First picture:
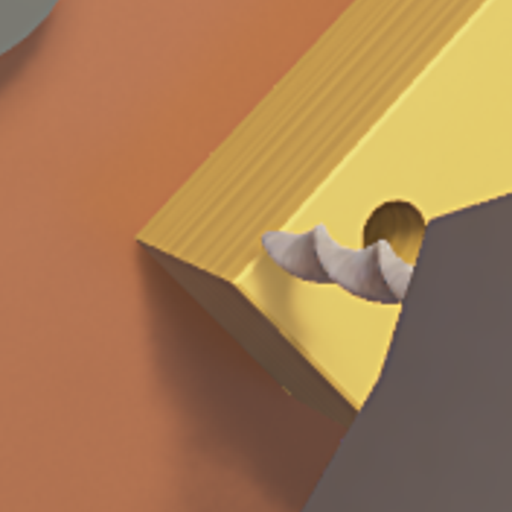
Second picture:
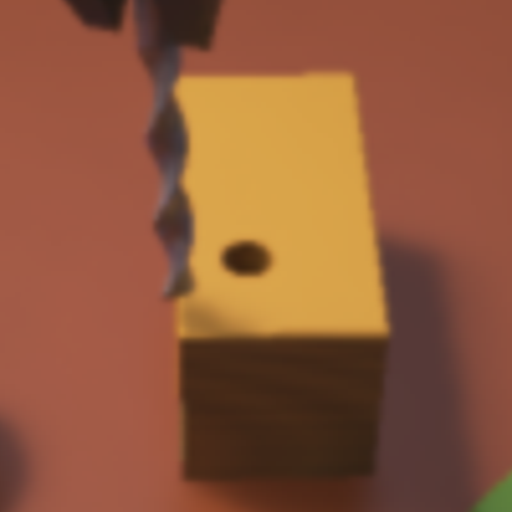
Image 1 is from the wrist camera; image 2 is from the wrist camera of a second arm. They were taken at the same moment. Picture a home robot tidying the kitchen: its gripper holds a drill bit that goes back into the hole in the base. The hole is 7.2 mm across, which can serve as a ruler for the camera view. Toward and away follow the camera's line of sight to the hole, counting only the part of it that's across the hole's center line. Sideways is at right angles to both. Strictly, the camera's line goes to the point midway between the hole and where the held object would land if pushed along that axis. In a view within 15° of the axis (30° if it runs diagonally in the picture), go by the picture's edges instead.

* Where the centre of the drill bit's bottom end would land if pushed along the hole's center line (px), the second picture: (179, 305)
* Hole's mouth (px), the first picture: (395, 236)
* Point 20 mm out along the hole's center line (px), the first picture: (499, 271)
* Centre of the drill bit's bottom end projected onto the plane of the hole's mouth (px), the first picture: (275, 240)
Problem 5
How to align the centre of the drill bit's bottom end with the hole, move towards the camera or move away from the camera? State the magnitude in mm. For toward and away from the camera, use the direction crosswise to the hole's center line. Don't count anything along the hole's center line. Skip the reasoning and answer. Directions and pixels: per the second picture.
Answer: Away, 9.1 mm
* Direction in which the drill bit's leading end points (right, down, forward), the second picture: [0.03, 0.63, 0.78]
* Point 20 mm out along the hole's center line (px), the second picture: (250, 137)
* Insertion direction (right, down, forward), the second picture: [-0.03, 0.62, 0.78]
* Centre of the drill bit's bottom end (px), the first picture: (286, 244)
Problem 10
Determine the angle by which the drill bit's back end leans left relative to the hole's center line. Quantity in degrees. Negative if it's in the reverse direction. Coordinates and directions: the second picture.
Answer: +3
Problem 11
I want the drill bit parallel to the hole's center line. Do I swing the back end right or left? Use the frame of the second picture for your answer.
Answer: Right
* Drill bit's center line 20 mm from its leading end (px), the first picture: (378, 271)
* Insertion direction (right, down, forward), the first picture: [-0.49, -0.07, 0.87]
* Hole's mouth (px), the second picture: (247, 259)
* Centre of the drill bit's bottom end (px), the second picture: (179, 291)
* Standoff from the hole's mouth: 2.5 mm
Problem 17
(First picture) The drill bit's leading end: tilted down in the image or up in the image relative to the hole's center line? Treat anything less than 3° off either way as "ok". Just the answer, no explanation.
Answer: ok
